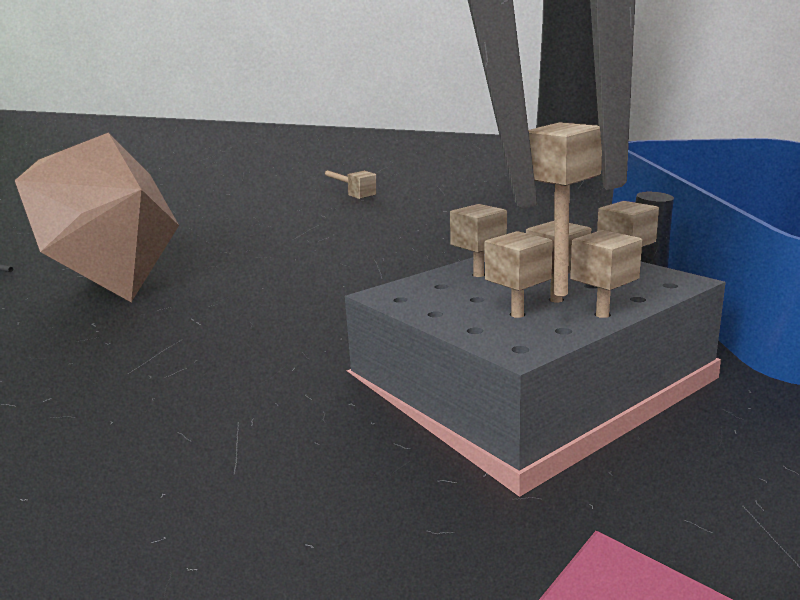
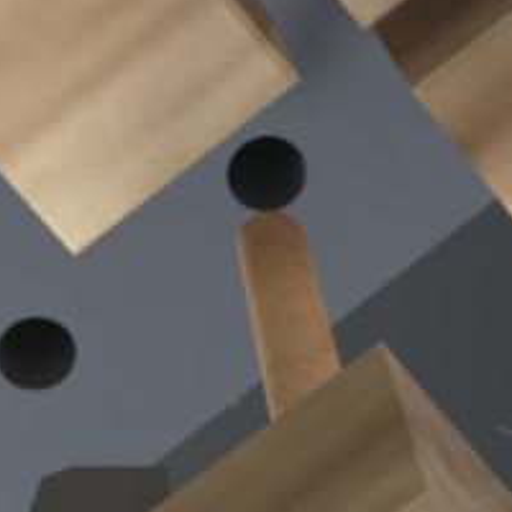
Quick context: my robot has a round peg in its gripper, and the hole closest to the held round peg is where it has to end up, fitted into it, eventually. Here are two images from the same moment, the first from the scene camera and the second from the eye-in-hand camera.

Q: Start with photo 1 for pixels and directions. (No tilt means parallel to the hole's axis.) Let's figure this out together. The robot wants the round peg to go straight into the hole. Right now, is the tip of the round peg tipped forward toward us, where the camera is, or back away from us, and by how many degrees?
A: Back away from us, 2 degrees.
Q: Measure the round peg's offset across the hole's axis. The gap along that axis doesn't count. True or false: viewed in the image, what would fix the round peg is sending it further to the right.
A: True
